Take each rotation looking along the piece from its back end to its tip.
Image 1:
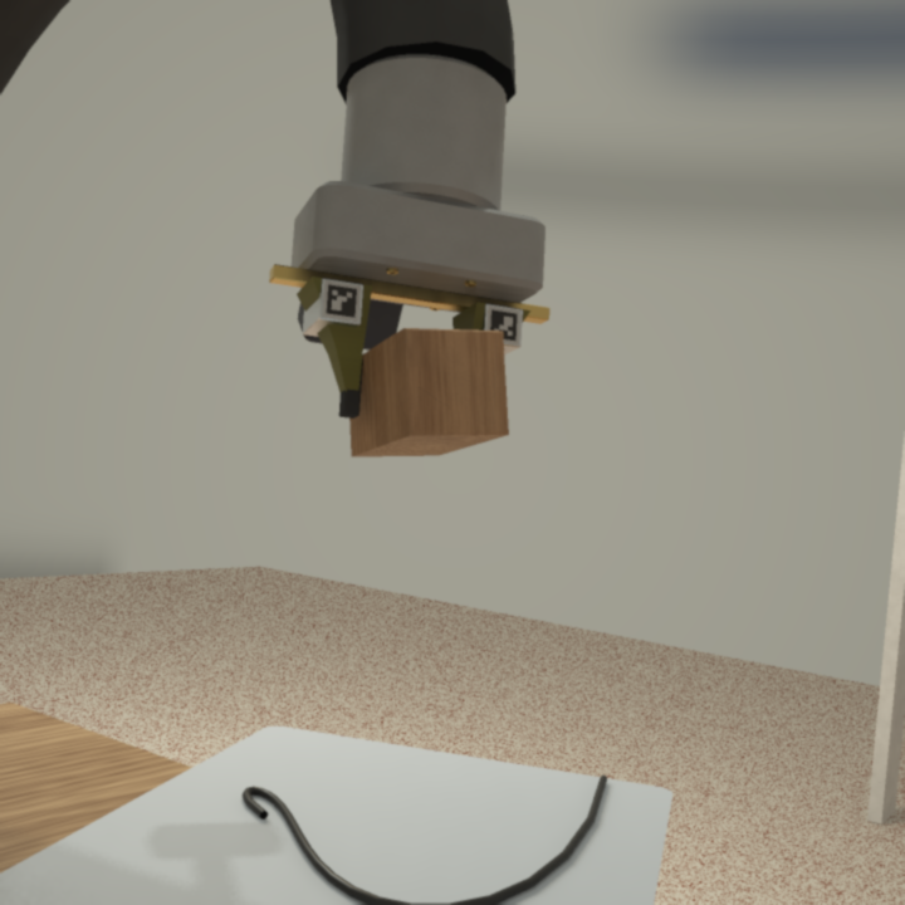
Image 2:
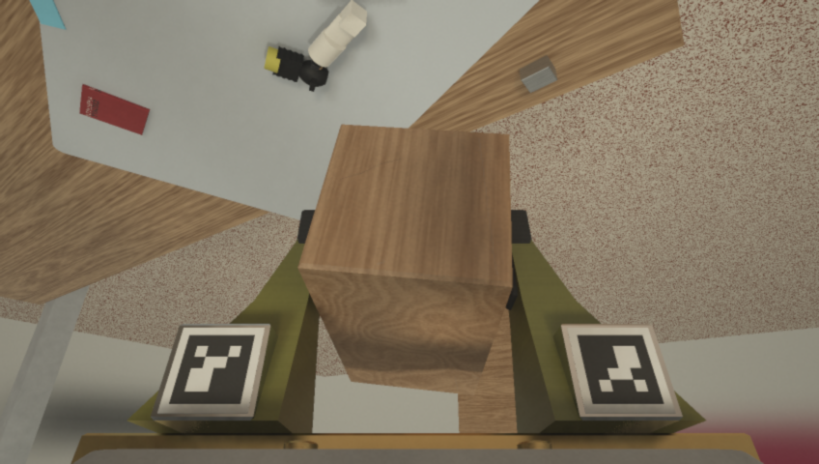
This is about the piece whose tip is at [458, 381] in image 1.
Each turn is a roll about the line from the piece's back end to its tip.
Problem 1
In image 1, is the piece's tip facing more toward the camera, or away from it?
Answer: toward
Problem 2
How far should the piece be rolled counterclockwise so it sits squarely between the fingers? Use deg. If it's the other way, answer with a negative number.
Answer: 7
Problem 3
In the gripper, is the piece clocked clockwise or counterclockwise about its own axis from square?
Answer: clockwise
